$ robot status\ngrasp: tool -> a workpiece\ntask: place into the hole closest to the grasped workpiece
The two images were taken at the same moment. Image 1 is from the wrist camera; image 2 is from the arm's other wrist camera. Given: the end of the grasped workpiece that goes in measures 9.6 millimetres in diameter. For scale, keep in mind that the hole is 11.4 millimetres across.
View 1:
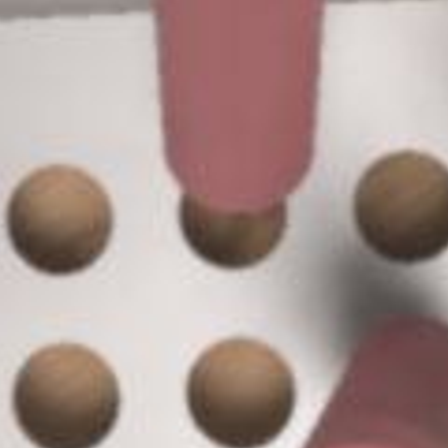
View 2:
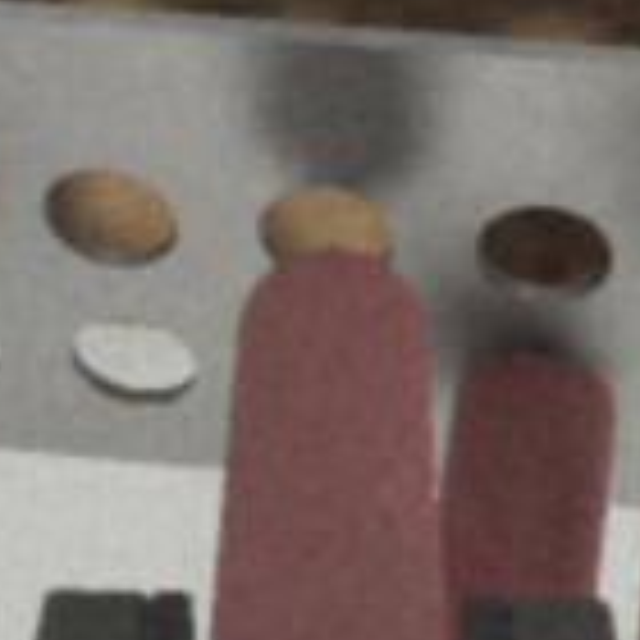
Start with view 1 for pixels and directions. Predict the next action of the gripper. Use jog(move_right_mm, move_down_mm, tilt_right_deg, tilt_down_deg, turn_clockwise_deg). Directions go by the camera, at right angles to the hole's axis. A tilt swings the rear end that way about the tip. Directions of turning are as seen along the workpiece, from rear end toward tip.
jog(-0.9, 0.2, -6, 27, 0)
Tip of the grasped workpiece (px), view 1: (238, 213)
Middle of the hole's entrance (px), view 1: (232, 213)
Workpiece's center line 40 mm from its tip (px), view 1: (238, 32)
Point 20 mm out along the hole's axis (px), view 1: (204, 229)
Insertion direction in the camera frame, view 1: [0.13, 0.11, 0.99]
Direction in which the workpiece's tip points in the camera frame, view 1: [0.00, 0.55, 0.83]
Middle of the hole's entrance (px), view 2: (325, 237)
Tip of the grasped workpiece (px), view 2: (333, 254)
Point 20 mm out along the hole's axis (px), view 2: (289, 429)
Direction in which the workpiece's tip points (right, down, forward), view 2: [0.00, -0.57, 0.82]
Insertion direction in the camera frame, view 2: [0.13, -0.87, 0.47]
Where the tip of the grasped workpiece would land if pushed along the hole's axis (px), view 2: (336, 237)
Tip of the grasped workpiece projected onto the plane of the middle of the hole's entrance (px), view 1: (241, 212)
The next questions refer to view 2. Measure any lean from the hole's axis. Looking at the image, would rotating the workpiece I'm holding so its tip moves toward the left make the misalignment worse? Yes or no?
Yes
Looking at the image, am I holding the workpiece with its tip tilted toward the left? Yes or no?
Yes
